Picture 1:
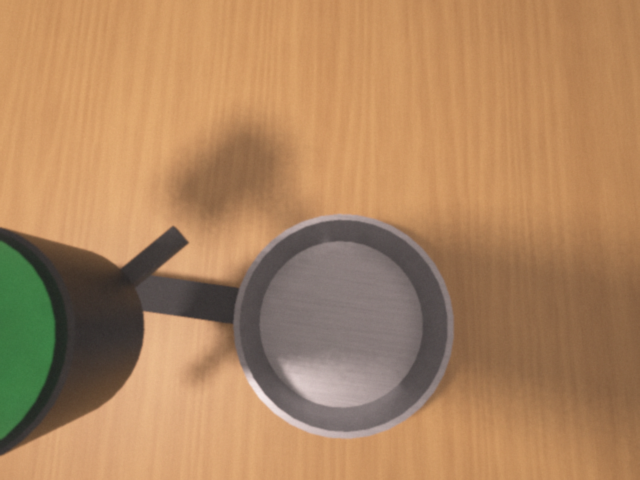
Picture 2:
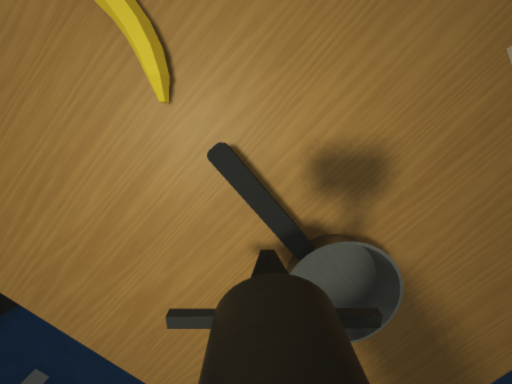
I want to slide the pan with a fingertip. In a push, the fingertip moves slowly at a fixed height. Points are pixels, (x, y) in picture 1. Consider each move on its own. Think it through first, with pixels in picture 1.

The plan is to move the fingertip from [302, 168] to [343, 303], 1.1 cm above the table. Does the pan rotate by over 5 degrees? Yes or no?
Center of mass: [319, 318]
Looking along the push, its line passes 1.7 cm left of the center of mass.
Pushing on the left turns it clockwise.
Answer: Yes

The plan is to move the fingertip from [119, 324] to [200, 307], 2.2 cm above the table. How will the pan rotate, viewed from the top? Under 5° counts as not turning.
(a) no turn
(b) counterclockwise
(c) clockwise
Center of mass: [319, 318]
Looking along the push, its line passes 2.1 cm left of the center of mass.
Pushing on the left turns it clockwise.
Answer: c
